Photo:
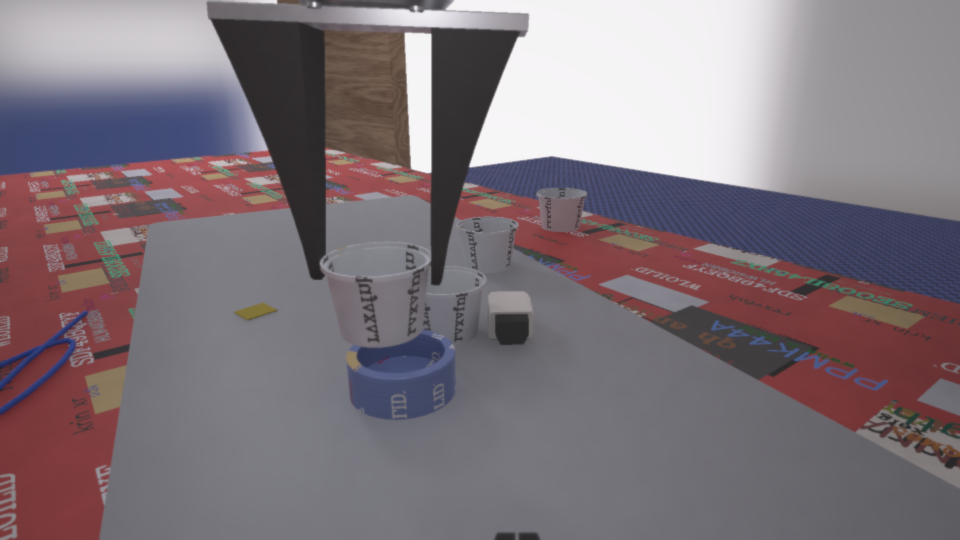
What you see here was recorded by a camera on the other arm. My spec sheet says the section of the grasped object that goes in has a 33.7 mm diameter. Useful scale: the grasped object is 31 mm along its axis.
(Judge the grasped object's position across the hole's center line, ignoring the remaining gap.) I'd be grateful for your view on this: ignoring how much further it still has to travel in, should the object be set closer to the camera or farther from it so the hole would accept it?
farther

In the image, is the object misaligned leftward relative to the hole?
Yes

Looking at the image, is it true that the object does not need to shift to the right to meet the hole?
No

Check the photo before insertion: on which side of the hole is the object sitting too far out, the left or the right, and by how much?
The left, 7.3 mm
